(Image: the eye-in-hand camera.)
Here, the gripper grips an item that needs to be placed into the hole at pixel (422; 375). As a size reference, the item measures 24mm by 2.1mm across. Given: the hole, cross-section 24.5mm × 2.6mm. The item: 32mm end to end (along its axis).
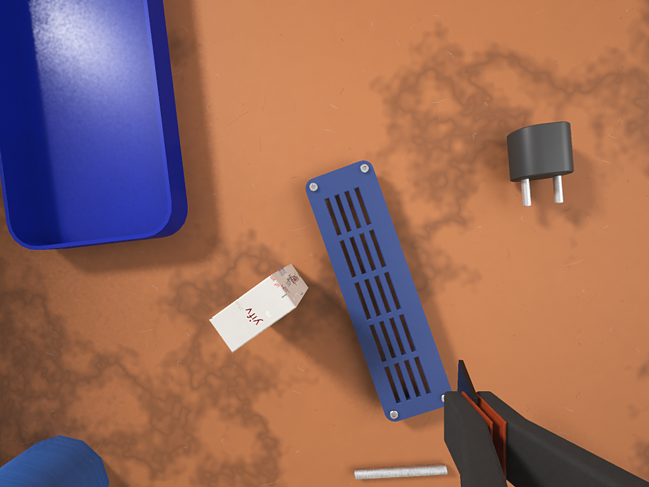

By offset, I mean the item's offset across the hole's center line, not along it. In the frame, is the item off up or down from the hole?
up
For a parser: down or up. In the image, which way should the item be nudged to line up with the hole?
down
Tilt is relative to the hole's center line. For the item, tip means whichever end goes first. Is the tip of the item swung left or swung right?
It's swung right.
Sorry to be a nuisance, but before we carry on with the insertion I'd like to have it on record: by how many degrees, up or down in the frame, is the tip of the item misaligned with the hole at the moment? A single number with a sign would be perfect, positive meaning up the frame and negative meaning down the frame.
+5°
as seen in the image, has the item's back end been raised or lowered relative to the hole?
it's been lowered.
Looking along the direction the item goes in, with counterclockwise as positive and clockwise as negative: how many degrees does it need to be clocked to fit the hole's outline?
19°
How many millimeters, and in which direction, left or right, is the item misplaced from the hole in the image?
8 mm, right
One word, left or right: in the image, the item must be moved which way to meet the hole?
left
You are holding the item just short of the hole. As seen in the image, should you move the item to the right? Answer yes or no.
No
